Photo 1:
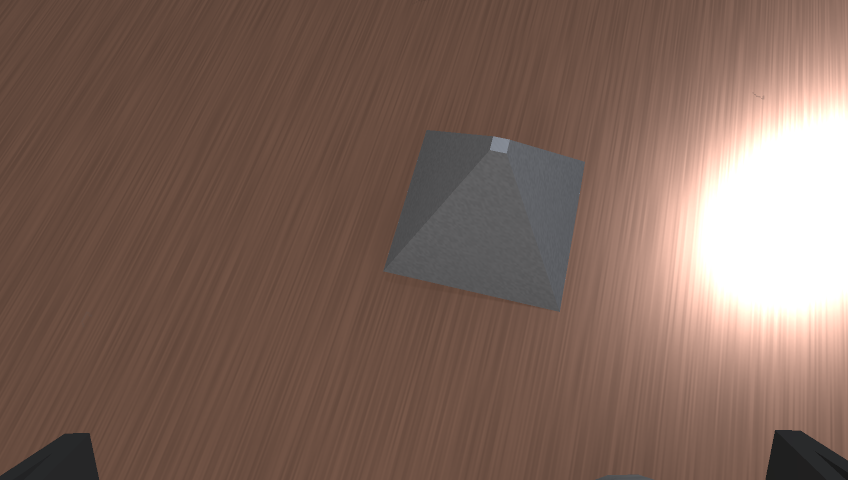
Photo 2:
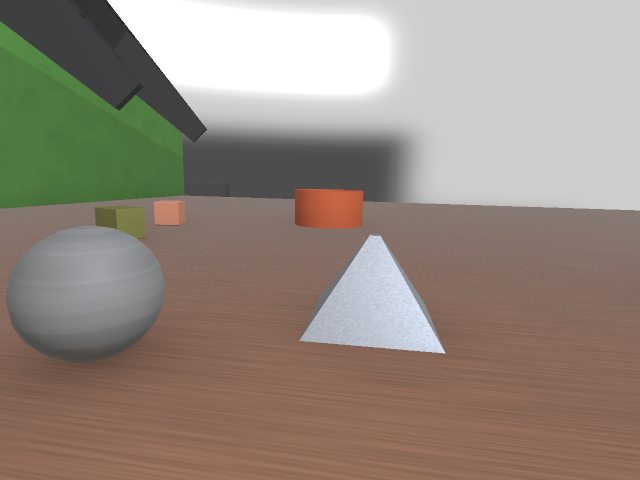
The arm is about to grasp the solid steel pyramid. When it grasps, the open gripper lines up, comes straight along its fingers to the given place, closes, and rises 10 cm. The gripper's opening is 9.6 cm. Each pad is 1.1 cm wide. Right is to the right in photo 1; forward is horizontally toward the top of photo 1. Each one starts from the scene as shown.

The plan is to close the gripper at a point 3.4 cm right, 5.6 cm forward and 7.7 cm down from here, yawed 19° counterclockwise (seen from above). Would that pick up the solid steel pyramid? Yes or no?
No

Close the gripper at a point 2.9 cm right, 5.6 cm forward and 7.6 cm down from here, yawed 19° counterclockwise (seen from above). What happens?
The fingers miss it, and close on air.

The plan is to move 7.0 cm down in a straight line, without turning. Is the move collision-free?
No

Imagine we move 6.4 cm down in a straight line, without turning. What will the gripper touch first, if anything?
The ball

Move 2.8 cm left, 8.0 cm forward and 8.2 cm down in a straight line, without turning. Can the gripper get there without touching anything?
No
